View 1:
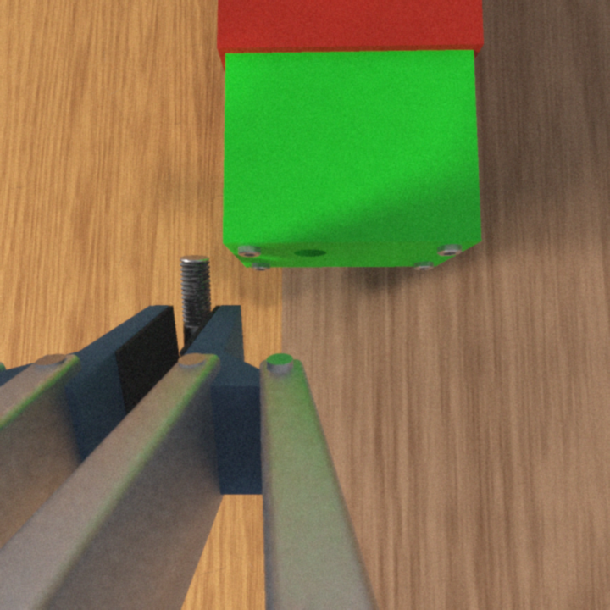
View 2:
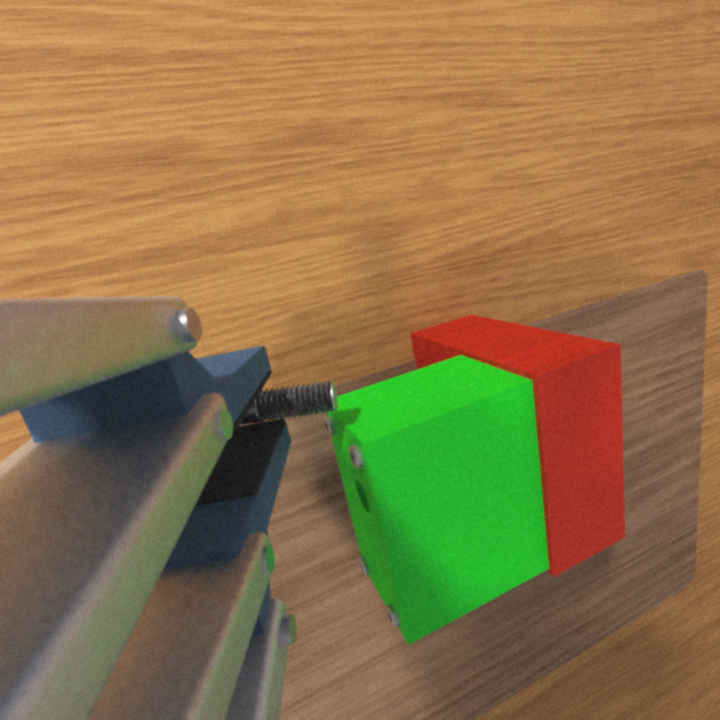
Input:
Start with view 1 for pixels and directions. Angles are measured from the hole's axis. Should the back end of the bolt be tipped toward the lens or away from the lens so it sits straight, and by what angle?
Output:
Toward the lens, 22°
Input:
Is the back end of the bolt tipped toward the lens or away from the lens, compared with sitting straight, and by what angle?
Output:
Away from the lens, 22°
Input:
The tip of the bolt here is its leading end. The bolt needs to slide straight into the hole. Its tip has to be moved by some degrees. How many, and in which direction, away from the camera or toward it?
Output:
22 degrees, away from the camera.
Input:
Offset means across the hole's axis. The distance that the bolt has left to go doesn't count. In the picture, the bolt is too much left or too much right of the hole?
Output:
Too much left
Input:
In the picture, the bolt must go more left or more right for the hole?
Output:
More right
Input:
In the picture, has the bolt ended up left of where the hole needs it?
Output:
Yes
